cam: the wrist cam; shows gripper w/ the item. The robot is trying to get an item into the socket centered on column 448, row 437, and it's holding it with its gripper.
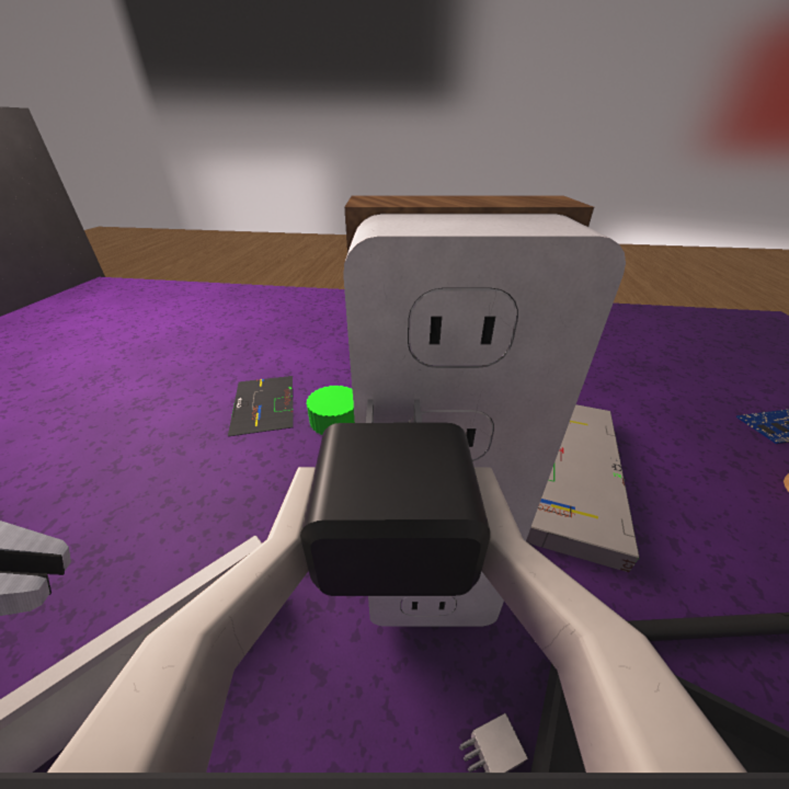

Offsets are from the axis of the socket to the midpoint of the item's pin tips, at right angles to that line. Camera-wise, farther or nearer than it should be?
Nearer
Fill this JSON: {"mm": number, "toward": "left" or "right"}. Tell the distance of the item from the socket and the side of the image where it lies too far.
{"mm": 14.9, "toward": "left"}
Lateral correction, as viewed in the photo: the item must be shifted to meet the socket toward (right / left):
Right
